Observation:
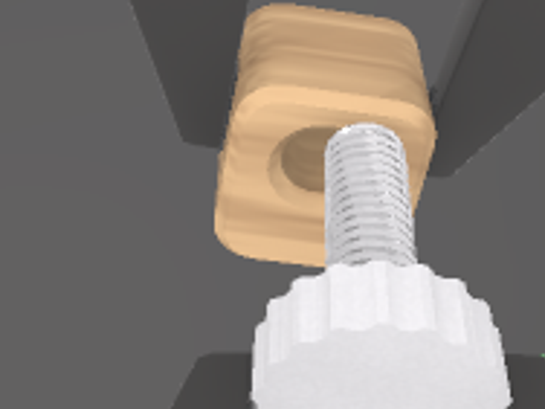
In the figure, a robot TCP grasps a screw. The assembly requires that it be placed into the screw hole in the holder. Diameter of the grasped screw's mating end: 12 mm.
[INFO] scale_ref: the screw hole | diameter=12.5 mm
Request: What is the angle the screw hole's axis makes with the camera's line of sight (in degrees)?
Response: 41

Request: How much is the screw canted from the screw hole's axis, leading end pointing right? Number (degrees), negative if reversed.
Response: 2

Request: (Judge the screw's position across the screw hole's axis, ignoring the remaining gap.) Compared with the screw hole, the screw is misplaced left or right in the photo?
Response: Right

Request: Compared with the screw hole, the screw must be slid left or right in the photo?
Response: Left

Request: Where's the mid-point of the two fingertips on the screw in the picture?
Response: (374, 362)

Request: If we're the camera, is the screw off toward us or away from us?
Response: toward us

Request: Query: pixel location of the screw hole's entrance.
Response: (322, 169)

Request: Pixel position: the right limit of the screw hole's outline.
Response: (363, 166)

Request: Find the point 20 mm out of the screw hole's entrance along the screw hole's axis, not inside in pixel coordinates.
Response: (327, 270)

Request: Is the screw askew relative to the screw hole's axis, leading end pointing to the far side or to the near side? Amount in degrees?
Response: 2° to the near side

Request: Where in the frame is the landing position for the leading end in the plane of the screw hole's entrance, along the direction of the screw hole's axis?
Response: (363, 145)

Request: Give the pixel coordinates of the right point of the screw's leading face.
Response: (403, 149)

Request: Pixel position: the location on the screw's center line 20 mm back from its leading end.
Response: (370, 258)
